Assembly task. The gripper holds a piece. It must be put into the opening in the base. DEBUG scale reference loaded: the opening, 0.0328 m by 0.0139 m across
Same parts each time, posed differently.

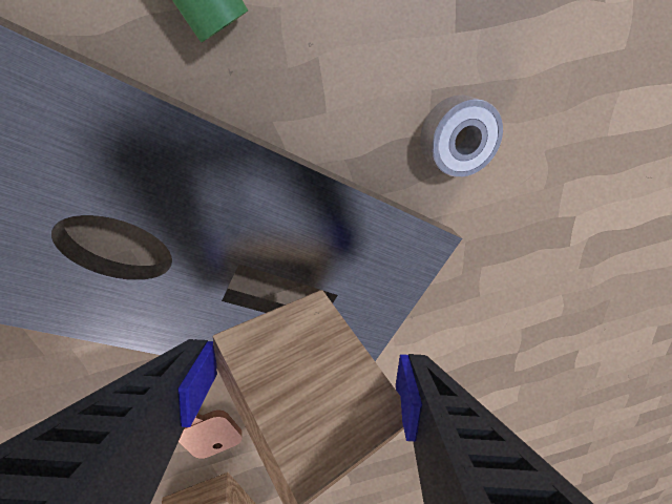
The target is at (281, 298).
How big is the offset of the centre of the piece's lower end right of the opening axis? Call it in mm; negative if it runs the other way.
-4.5
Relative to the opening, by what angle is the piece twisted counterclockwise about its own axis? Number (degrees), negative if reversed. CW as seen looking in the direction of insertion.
23
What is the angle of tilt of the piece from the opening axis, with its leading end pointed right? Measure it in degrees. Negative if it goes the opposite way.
-22
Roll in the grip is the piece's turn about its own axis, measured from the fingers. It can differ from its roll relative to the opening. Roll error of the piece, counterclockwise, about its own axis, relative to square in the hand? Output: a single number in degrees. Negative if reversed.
-12
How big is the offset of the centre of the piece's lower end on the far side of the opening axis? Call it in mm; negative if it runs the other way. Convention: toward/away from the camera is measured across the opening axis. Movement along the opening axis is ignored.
-1.2
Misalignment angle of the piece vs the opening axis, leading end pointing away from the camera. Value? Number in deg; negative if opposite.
-23
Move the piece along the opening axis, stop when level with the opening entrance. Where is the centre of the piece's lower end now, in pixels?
(266, 296)

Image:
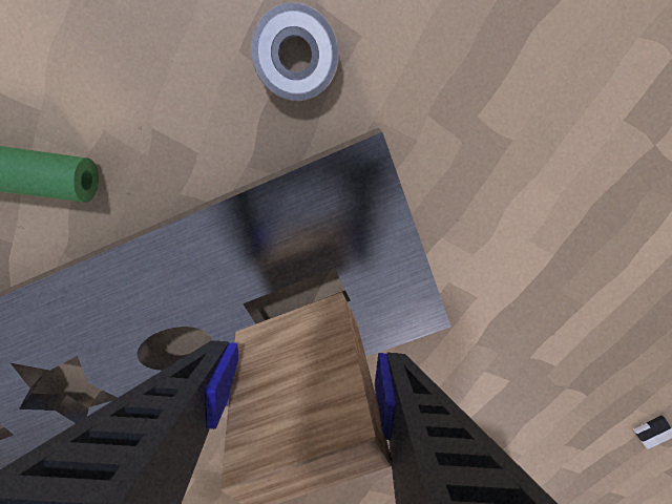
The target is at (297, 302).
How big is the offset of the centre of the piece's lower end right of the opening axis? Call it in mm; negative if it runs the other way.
0.8
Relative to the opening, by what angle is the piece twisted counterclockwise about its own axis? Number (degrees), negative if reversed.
-2
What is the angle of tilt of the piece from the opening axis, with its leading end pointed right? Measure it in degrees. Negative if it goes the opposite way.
-6
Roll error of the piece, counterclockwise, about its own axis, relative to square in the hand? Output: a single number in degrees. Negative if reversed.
24
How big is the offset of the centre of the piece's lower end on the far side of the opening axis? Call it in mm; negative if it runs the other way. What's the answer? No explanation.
-3.2
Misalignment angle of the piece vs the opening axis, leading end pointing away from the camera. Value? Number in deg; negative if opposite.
-8
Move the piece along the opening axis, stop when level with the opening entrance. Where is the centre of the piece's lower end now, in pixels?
(300, 294)

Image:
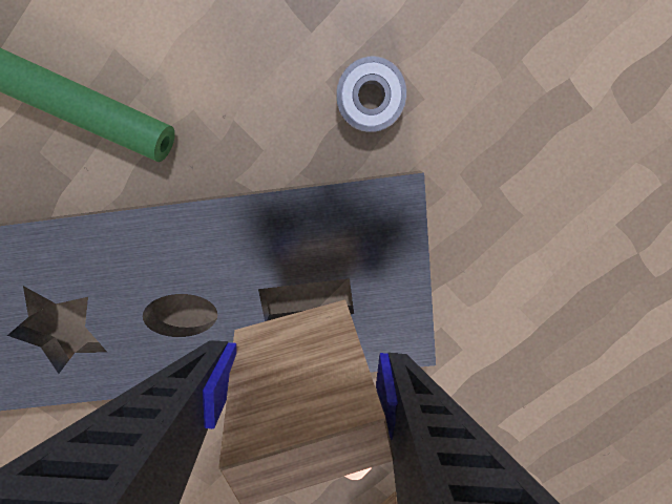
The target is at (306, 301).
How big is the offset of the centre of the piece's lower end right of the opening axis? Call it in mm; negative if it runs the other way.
-1.0
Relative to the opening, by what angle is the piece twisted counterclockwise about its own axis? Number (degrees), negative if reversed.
5
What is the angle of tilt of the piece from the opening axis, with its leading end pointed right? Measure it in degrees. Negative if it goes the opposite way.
-13
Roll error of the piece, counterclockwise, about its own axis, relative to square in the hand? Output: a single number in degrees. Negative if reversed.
16
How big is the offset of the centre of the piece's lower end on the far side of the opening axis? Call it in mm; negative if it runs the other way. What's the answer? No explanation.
-2.3
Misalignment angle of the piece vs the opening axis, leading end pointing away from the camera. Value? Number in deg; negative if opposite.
-7
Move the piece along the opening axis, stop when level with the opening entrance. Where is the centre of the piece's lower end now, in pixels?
(305, 295)

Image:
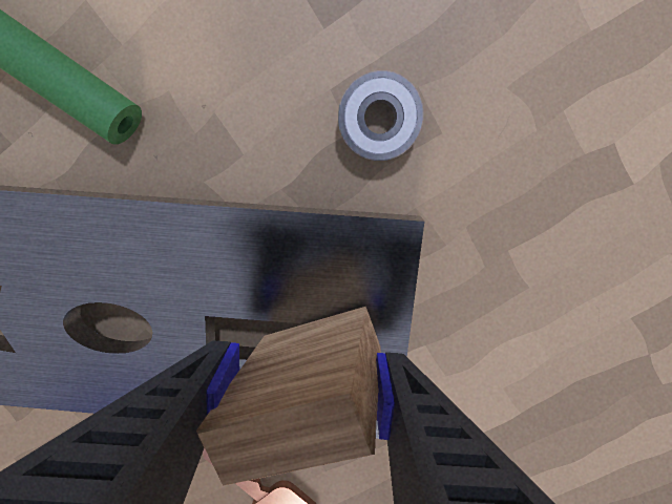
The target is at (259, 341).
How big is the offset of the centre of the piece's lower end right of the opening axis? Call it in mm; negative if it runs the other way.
17.6
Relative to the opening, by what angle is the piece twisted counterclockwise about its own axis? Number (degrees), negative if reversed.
24
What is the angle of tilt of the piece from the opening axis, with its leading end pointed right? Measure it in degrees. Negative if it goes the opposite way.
5
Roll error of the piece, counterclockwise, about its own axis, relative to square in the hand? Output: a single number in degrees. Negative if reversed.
24
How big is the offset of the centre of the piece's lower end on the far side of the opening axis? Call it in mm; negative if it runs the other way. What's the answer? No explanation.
-7.6
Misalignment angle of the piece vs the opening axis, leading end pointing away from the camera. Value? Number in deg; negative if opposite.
1
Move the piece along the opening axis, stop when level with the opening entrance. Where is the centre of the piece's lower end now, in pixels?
(322, 338)

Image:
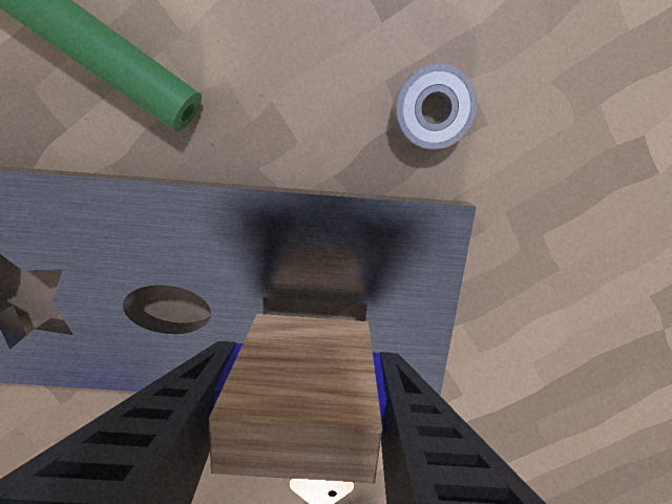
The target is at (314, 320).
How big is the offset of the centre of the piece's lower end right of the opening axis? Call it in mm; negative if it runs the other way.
0.0
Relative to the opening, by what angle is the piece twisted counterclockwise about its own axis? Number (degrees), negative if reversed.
0
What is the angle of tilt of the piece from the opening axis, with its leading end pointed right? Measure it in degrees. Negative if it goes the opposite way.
0
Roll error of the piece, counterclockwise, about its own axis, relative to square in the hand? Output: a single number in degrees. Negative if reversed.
0
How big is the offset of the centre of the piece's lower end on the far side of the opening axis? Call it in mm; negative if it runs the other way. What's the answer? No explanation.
0.0
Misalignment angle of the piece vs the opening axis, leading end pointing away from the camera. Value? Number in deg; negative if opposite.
0
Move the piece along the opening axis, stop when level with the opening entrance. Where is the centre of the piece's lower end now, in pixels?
(314, 320)
